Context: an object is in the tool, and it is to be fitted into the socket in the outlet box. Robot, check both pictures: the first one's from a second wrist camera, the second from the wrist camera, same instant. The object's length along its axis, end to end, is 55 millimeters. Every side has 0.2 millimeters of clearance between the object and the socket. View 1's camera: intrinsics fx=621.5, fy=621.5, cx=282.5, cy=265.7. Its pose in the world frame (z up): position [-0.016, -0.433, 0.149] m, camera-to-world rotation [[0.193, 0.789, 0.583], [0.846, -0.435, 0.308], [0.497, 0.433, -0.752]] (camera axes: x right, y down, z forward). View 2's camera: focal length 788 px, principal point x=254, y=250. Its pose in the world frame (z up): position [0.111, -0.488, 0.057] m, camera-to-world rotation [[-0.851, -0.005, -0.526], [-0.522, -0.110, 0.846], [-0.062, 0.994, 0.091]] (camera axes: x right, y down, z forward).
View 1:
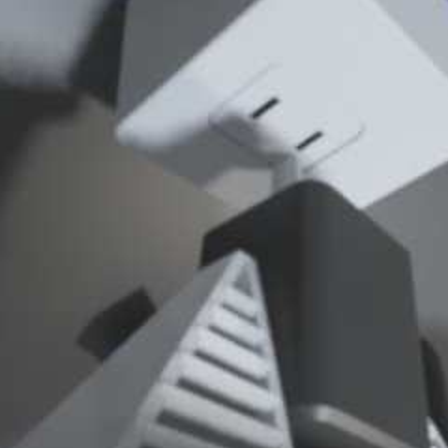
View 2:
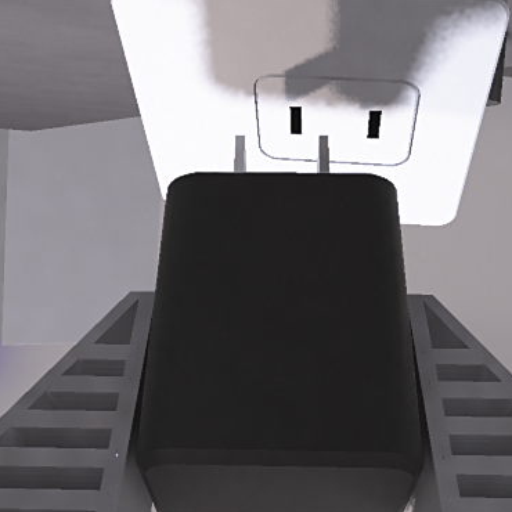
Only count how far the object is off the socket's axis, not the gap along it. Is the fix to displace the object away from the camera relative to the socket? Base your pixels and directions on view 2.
Yes
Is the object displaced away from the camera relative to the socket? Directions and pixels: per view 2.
No
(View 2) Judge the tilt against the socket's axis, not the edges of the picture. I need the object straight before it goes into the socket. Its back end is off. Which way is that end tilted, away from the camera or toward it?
Toward the camera.
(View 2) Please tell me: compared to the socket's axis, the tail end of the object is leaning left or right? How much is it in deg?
Right, 6°
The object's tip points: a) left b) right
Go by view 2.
a
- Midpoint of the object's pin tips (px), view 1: x=308, y=180
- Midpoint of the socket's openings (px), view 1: x=287, y=125
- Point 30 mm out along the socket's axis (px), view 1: x=300, y=256
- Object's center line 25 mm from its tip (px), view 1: x=307, y=287
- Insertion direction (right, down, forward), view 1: [-0.07, -0.85, 0.52]
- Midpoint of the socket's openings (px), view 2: x=334, y=122
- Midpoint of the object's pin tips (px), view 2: x=281, y=147
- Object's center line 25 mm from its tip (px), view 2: x=280, y=282
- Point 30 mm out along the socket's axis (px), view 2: x=320, y=281
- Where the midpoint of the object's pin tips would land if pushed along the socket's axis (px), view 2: x=286, y=110
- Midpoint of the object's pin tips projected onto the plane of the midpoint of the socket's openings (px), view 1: x=304, y=150
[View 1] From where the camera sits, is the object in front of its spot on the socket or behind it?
behind
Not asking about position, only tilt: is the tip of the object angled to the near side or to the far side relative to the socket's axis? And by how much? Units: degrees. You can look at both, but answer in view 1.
Far side, 3°
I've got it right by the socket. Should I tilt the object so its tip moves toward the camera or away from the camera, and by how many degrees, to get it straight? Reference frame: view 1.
Tip toward the camera, 3°
